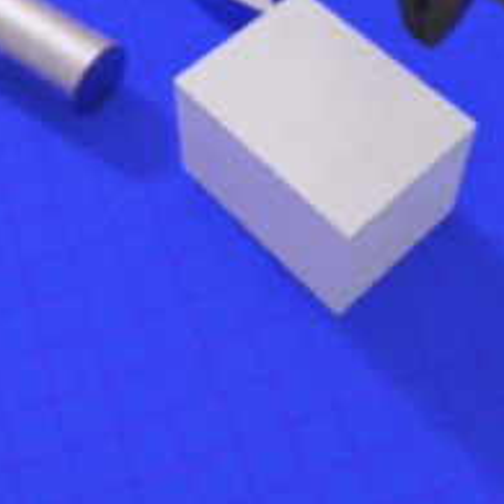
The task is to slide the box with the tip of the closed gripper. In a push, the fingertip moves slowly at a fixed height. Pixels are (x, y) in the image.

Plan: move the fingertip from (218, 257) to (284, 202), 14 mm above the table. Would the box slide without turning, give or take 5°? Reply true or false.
true
